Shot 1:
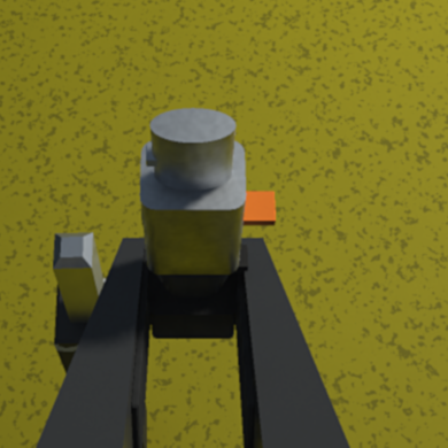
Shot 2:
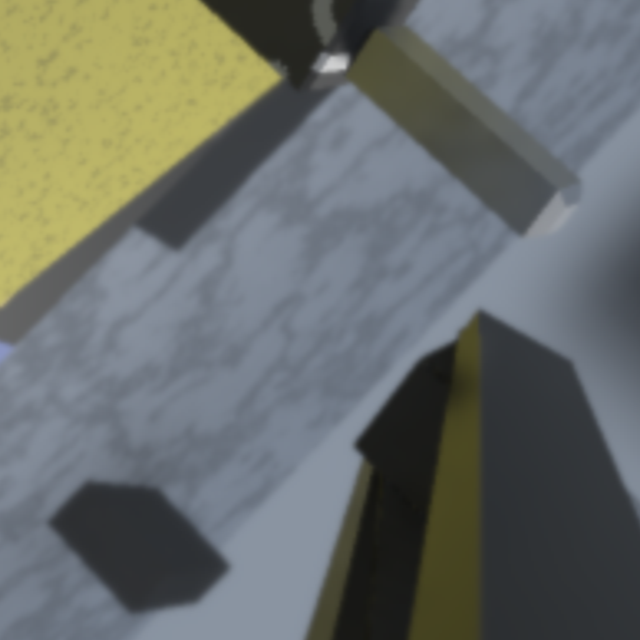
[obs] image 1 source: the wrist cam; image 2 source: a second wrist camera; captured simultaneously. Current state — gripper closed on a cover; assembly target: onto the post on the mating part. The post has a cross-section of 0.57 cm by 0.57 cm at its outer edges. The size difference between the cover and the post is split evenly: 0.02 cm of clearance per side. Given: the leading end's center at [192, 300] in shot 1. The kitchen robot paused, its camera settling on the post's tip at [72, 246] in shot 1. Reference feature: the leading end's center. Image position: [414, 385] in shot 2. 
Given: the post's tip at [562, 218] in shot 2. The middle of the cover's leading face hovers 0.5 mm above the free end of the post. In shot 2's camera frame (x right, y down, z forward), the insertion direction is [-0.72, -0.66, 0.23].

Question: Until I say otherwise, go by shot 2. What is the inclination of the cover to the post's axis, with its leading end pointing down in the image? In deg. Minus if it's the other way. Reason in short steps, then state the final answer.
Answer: Leading end at [414, 385]
10 mm back along its center line: [496, 465]
If it were straight, that would be at [496, 465]
The difference has a component of 0.0 px down in the image
At about 11.59 px/mm, that's 0.0 / 11.59 = 0.0 mm
Its rear end leans asin(0.0 / 10) = 0° that way
Final answer: 0

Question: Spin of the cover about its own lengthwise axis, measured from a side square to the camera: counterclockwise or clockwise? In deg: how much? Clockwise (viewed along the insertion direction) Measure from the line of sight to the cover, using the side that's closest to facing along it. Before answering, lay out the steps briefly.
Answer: Across its leading end, its midline runs from [380, 429] to [449, 340]
Square to the camera, that would run from [369, 433] to [459, 339]
So it's rolled about 30° counterclockwise
Final answer: Counterclockwise, 30°

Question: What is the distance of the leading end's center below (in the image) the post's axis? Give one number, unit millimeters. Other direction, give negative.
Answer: +19.8
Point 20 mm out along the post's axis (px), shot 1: [53, 179]
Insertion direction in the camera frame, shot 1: [0.00, 0.51, 0.86]
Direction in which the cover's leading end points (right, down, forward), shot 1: [0.00, 0.51, 0.86]
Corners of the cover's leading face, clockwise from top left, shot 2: [419, 355], [477, 326], [409, 412], [348, 448]
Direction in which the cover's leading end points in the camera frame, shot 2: [-0.72, -0.66, 0.23]
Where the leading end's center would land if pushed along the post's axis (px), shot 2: [410, 381]
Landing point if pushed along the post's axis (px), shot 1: [192, 302]

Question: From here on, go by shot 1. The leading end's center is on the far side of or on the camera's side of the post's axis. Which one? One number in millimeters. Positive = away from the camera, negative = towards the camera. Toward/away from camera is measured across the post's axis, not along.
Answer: -11.6

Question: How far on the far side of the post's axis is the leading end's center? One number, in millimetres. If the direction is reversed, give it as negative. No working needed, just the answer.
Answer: -11.6

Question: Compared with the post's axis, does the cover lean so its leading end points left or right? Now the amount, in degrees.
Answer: 0°
